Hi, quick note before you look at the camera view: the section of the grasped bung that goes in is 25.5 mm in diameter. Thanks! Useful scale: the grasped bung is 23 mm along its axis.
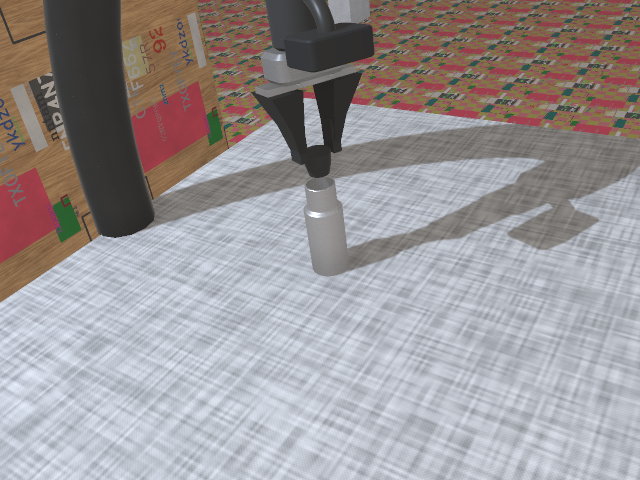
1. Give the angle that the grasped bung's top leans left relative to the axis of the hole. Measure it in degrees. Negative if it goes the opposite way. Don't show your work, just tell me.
0
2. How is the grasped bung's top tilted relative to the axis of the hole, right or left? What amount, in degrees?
0 deg
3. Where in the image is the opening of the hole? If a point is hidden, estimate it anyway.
[319, 183]
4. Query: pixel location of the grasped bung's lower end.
[319, 172]
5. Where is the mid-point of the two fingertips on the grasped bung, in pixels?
[317, 155]
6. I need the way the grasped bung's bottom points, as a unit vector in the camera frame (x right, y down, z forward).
[0.12, 0.82, 0.55]
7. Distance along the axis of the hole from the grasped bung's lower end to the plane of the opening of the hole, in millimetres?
12 mm
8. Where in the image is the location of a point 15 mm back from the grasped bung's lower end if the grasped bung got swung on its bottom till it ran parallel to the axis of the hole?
[317, 158]
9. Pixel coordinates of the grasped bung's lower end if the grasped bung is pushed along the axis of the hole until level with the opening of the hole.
[320, 183]
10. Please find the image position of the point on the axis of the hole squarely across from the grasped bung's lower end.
[318, 172]
